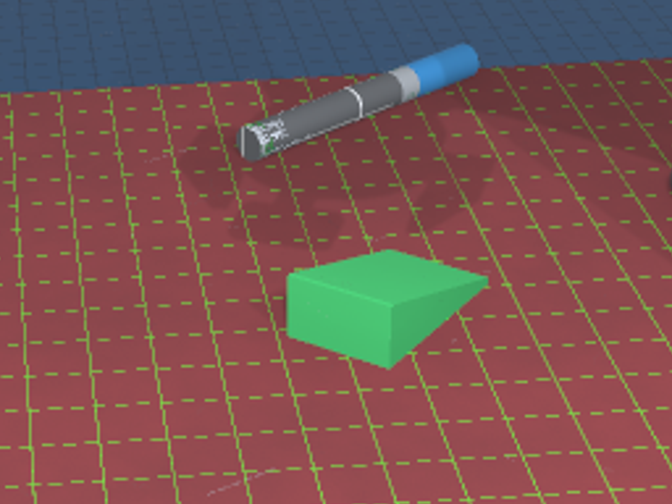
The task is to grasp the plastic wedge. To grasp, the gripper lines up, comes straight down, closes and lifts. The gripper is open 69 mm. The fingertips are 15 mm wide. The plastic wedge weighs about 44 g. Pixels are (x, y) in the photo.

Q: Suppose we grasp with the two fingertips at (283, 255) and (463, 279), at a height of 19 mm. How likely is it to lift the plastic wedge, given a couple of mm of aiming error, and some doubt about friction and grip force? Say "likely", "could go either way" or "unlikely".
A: unlikely
